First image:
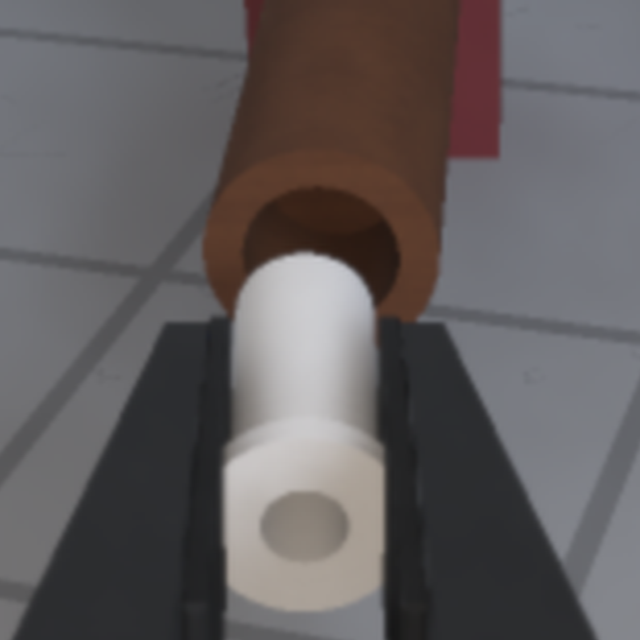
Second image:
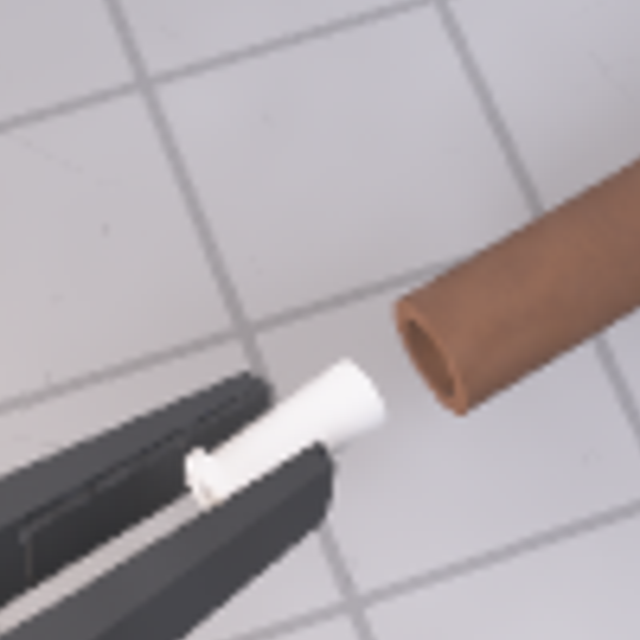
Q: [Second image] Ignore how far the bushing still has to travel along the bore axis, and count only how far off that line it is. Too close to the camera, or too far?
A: Too close.
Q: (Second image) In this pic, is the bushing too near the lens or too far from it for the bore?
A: Too near
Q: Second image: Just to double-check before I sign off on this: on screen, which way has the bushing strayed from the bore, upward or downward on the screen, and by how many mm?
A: Upward, 1 mm
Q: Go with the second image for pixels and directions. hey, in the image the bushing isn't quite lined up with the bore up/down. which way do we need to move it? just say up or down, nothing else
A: down
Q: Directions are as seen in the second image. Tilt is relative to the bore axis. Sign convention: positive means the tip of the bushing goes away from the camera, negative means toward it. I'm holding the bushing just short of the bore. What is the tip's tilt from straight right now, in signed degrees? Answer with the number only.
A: 2.3
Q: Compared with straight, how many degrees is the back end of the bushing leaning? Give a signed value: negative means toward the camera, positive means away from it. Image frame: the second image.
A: -2.3°
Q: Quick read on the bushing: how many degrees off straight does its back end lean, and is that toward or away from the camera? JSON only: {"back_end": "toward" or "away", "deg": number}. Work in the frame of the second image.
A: {"back_end": "toward", "deg": 2.3}
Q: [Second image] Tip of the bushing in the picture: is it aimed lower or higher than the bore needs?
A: higher
